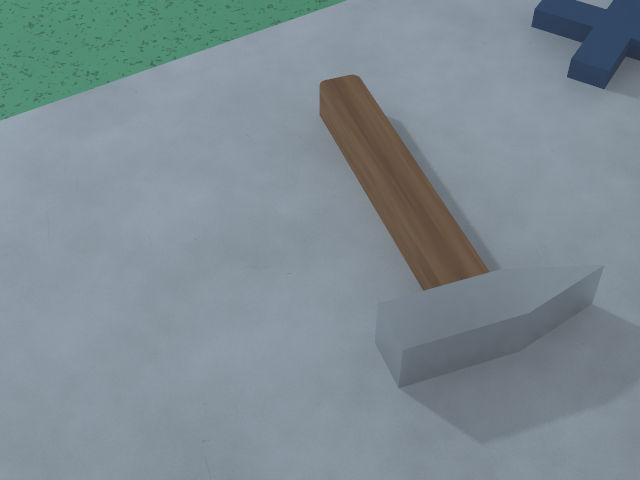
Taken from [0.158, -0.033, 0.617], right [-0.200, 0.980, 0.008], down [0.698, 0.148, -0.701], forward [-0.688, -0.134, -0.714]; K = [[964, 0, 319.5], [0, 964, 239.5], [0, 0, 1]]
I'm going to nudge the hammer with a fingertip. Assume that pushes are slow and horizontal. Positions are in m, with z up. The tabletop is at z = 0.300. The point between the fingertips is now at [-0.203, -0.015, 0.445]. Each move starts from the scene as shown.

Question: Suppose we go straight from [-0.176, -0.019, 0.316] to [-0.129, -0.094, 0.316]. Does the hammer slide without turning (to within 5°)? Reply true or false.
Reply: false

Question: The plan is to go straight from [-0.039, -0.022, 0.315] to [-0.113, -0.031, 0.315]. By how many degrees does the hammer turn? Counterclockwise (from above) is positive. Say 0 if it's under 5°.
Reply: -27
